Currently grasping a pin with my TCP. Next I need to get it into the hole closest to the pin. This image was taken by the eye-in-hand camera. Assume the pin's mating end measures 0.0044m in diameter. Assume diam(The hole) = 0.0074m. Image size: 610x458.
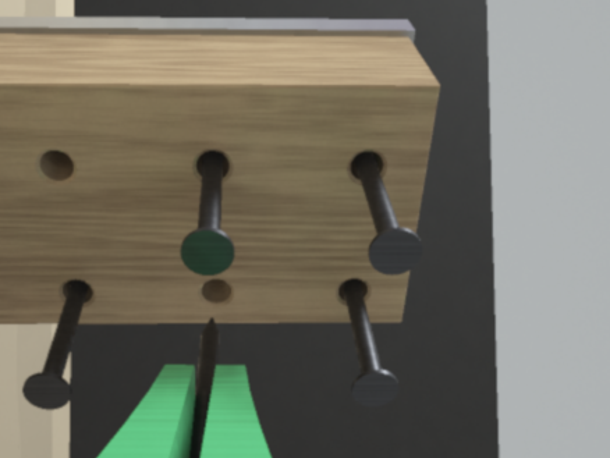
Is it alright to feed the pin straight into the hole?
Yes. It's lined up and straight, so slide it straight in.
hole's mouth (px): (216, 292)
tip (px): (212, 318)
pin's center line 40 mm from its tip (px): (201, 446)
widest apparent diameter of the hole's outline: 30 px
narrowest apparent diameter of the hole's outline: 24 px
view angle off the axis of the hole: 36°
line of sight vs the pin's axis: 37°
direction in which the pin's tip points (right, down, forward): [-0.01, -0.56, 0.83]
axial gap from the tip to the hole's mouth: 10 mm
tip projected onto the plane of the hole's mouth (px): (213, 293)
